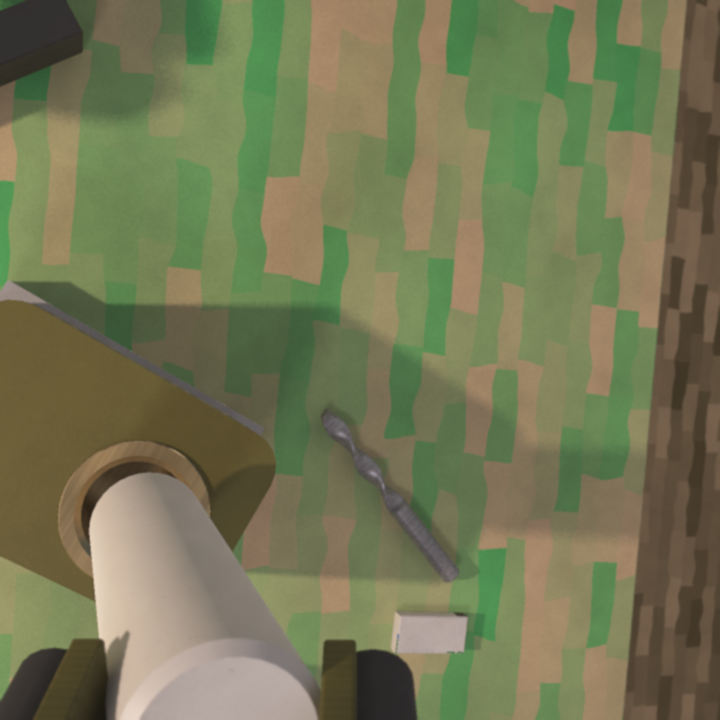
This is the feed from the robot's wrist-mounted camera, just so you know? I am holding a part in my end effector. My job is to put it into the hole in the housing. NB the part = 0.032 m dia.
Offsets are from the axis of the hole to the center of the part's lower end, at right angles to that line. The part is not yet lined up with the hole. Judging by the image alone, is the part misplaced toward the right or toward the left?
Toward the right
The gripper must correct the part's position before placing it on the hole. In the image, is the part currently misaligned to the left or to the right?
To the right
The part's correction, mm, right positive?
-2.1 mm
